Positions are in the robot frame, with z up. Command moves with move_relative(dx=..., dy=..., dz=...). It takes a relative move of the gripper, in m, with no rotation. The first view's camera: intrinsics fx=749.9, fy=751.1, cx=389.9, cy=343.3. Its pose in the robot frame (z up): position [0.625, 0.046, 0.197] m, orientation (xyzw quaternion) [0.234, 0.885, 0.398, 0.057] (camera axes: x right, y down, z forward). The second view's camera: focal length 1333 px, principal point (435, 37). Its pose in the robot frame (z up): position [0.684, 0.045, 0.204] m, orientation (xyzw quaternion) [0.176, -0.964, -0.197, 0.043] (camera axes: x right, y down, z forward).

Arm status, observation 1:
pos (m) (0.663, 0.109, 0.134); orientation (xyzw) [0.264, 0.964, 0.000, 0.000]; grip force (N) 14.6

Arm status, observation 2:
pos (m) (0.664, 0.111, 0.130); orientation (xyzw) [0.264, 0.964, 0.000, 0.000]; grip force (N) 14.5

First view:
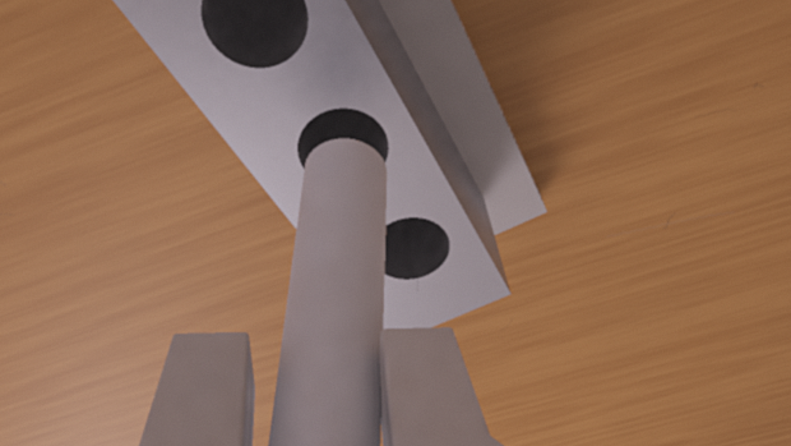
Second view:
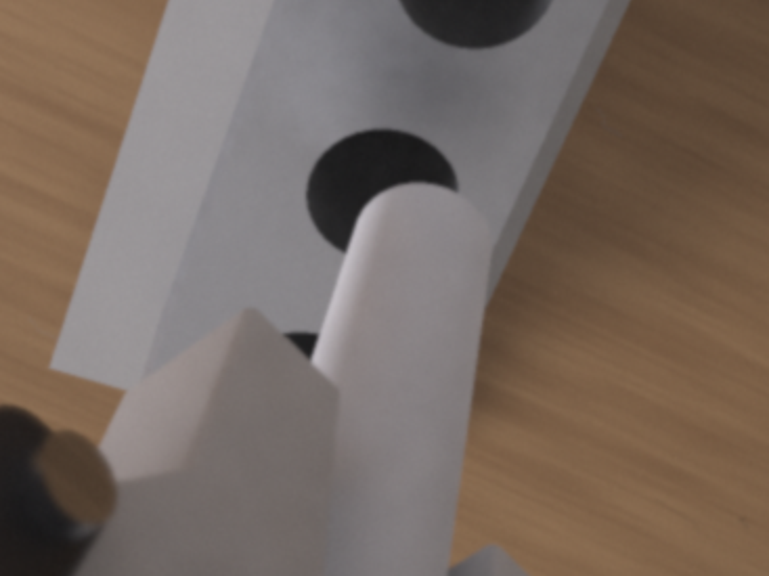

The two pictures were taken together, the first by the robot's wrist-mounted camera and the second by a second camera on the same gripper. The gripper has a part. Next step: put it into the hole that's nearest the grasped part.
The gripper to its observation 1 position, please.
move_relative(dx=-0.001, dy=-0.002, dz=0.004)
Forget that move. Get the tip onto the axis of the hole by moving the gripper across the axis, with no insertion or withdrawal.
move_relative(dx=0.003, dy=0.005, dz=0.000)
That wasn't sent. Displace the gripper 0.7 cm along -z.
move_relative(dx=0.000, dy=0.000, dz=-0.007)
